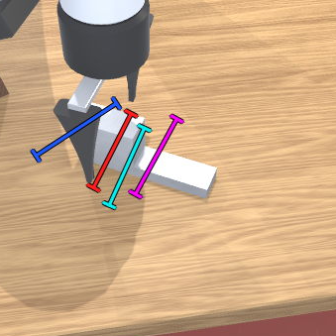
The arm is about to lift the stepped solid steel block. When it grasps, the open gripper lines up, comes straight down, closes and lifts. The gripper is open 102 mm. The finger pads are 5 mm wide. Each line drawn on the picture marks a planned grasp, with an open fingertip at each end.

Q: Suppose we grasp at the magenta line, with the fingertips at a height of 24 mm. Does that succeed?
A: No
